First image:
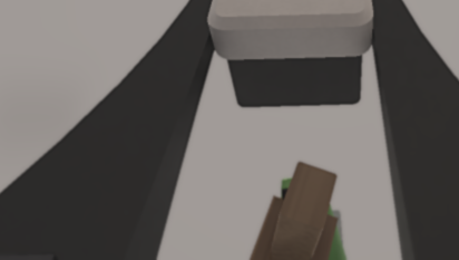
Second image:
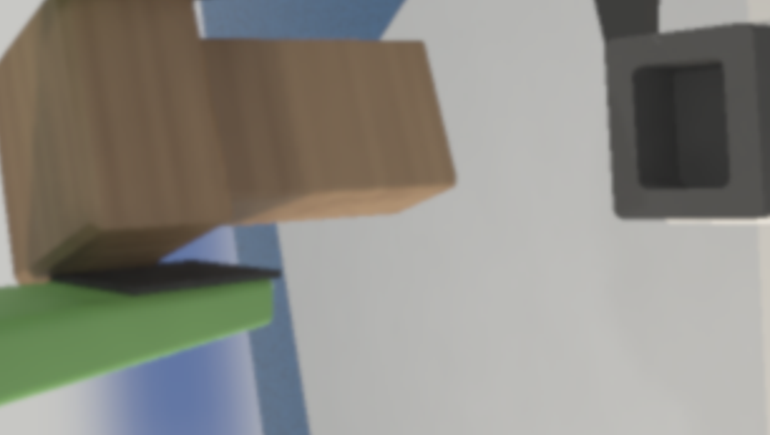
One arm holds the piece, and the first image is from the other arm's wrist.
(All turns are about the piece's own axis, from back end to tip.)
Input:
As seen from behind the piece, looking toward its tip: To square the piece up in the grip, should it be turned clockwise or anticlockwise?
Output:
Clockwise

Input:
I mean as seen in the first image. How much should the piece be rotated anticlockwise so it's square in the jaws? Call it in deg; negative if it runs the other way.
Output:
+18
